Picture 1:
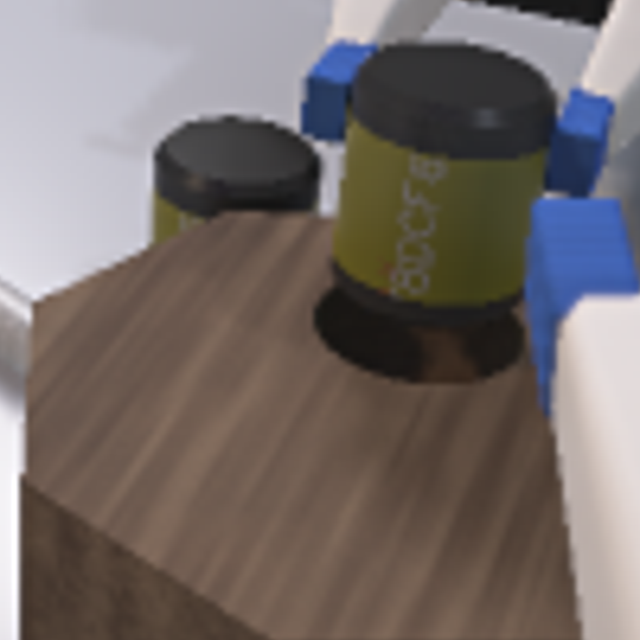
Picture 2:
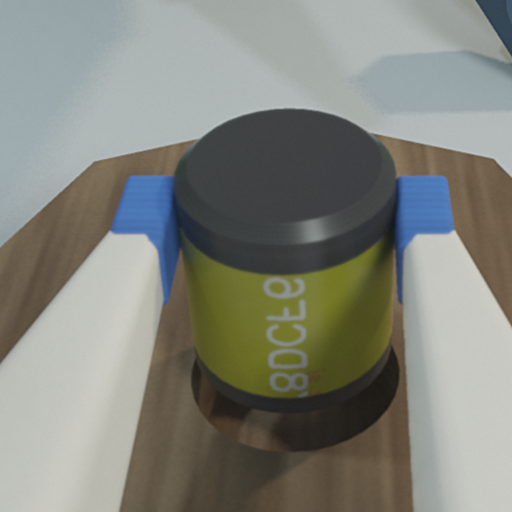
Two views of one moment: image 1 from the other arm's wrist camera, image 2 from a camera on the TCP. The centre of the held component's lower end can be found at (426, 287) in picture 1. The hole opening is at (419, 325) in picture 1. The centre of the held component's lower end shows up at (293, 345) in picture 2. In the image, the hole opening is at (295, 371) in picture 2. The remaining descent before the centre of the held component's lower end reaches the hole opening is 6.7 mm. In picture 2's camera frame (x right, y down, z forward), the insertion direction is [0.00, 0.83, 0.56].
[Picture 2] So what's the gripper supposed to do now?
Tilt the held component's tail end 2° to the far side, pivoting on its bottom. Then guide it straight in.
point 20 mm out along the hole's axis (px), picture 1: (435, 216)
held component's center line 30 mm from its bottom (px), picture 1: (452, 114)
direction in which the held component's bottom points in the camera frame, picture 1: [-0.11, 0.90, 0.42]
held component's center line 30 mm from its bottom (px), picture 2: (286, 199)
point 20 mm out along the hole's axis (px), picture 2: (291, 278)
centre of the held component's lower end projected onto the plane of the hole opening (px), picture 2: (295, 375)
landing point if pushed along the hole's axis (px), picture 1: (421, 322)
